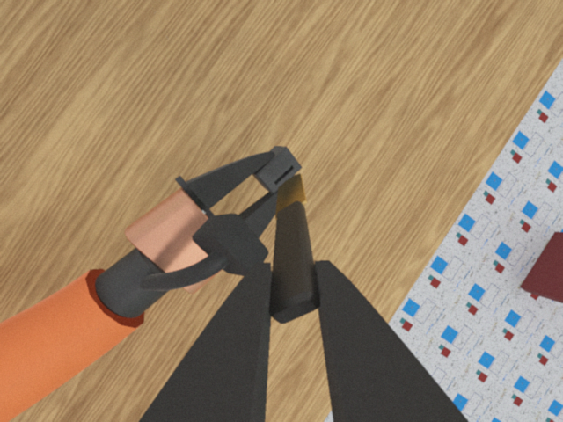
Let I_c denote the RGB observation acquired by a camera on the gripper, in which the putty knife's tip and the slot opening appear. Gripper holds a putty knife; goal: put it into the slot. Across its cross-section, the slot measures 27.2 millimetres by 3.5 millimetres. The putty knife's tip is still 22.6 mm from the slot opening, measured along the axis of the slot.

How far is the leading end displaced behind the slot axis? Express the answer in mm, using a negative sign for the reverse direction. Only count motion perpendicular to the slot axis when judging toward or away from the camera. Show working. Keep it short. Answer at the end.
Leading end at (289, 178), slot at (284, 175)
Gap along the axis ≈ 22.6 mm
Pushed straight in, it lands at (282, 175)
Its miss has a component of 1.5 px toward the viewer
Scale that way ≈ 0.87 px/mm
Offset = 1.5 / 0.87 = 1.7 mm
=> -1.7
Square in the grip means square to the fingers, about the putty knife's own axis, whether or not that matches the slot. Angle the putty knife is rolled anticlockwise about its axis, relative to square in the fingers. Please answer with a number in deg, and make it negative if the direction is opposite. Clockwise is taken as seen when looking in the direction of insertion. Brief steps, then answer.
Across its leading end, its midline runs from (284, 182) to (294, 175)
Square in the fingers, that would run from (283, 179) to (295, 178)
So it's rolled about 31° anticlockwise
=> 31
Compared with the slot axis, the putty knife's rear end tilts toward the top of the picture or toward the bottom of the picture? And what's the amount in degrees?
down, 16°
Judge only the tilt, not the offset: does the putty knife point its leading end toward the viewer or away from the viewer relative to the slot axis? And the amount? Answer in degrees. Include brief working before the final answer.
Leading end at (289, 178)
50 mm back along its center line: (290, 199)
If it were straight, that would be at (311, 188)
The difference has a component of 13.6 px toward the viewer
At about 1.14 px/mm, that's 13.6 / 1.14 = 11.9 mm
Its rear end leans asin(11.9 / 50) = 14° that way, so its leading end points away from the viewer
=> away, 14°
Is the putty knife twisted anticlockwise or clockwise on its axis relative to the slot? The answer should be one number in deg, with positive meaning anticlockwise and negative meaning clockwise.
-3
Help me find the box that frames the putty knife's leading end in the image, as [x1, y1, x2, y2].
[284, 175, 295, 182]
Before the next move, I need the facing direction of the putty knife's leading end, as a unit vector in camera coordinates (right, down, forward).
[0.03, -0.45, 0.89]
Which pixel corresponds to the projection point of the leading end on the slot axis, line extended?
(291, 178)
